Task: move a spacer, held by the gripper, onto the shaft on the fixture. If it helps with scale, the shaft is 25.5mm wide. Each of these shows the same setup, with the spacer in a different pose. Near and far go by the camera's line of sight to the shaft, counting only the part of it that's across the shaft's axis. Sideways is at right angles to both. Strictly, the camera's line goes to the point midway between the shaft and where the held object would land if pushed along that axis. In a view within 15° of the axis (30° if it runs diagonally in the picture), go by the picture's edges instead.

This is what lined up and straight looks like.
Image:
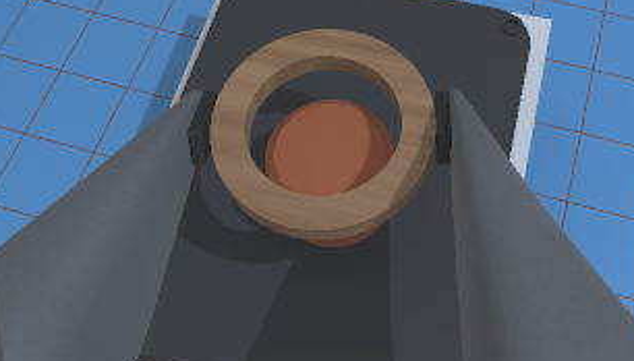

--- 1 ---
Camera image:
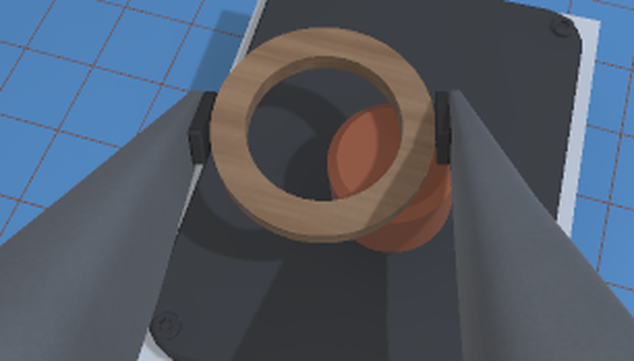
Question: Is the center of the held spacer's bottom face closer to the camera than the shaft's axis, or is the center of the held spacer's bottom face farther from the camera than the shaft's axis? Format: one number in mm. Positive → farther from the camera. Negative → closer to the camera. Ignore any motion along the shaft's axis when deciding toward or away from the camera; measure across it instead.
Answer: 3.2
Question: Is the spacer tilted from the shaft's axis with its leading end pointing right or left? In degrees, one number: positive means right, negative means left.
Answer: -4
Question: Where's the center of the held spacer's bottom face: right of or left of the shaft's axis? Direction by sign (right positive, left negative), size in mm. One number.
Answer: -12.6
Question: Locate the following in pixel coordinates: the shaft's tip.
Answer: [392, 156]
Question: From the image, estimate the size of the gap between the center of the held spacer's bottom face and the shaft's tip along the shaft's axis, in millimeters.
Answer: 4.6

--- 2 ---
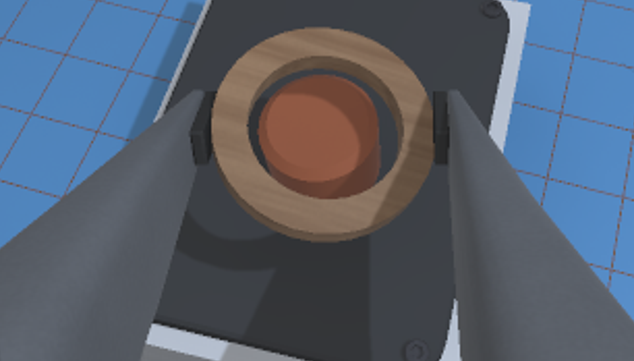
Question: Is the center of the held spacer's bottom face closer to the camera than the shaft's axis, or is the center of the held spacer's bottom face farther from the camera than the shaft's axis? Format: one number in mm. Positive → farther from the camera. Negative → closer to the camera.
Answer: -10.9
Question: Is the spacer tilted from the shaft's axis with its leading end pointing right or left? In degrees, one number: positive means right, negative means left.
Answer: -11
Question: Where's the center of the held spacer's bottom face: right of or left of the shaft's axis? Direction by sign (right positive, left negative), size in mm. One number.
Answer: 0.6
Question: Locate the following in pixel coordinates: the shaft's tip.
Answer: [317, 121]
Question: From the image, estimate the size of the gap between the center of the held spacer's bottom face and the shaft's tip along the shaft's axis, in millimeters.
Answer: 14.4

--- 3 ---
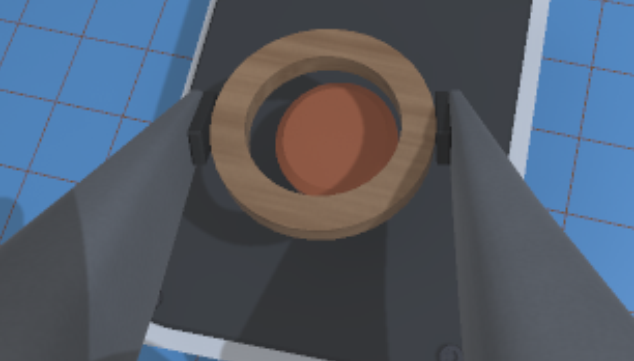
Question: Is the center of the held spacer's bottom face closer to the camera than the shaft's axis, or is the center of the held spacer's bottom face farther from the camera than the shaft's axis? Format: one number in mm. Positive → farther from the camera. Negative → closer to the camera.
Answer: -3.3
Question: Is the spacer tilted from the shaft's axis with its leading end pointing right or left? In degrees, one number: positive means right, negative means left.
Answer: -8
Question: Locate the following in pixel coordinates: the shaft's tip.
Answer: [335, 137]
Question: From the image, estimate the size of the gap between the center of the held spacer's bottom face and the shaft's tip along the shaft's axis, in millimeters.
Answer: 12.7

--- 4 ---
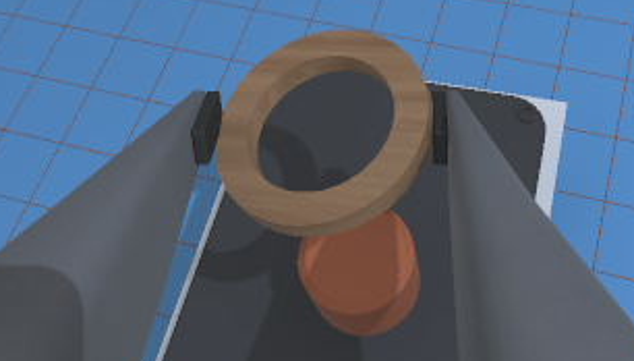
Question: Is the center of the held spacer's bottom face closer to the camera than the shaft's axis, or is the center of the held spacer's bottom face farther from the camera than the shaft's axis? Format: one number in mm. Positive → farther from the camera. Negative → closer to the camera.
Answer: 11.0
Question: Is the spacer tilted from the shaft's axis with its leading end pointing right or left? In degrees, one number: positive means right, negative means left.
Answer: 9
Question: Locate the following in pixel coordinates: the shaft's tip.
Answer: [354, 252]
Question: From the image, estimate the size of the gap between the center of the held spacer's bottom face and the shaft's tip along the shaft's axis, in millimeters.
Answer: 32.4
